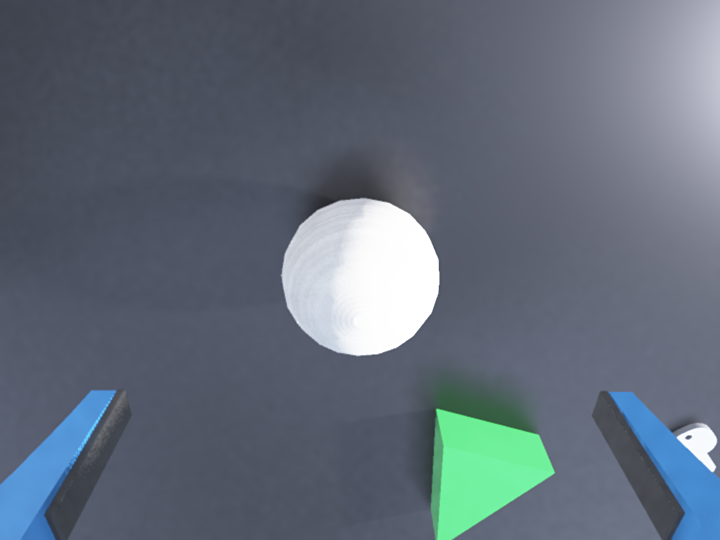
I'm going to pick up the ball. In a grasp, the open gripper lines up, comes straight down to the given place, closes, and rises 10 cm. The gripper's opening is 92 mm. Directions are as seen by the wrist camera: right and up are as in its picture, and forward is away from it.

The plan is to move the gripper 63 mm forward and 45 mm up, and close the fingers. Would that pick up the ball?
No.

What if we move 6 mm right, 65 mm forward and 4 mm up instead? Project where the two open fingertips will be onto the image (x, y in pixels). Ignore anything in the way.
(241, 337) and (521, 338)

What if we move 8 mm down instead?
(129, 443) and (595, 443)
